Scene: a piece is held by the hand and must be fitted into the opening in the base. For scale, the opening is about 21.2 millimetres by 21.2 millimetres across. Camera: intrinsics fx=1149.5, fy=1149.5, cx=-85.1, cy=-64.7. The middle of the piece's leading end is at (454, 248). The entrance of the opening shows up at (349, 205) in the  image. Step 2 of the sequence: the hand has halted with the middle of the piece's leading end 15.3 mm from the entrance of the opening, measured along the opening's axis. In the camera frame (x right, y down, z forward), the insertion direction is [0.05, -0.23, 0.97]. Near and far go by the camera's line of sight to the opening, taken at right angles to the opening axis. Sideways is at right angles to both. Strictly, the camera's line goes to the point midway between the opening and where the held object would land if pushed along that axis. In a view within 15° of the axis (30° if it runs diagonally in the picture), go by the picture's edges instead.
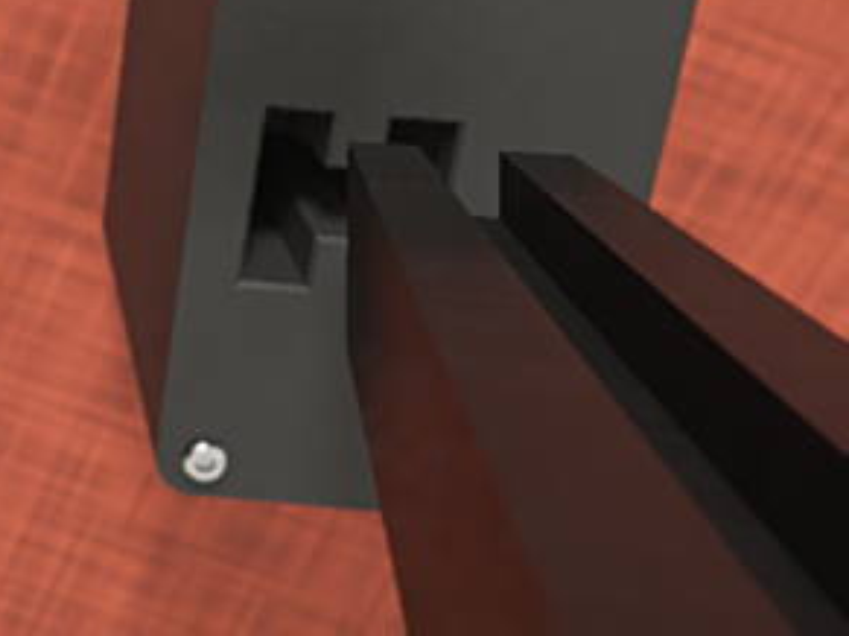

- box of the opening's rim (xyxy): [241, 110, 461, 297]
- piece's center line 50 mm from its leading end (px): (597, 473)
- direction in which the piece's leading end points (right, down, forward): [0.29, 0.01, 0.96]
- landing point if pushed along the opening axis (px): (398, 180)

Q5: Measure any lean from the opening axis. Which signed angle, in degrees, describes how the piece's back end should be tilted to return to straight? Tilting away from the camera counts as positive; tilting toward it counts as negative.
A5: +19°

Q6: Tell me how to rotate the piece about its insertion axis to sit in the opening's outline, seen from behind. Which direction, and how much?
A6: Clockwise, 5 degrees
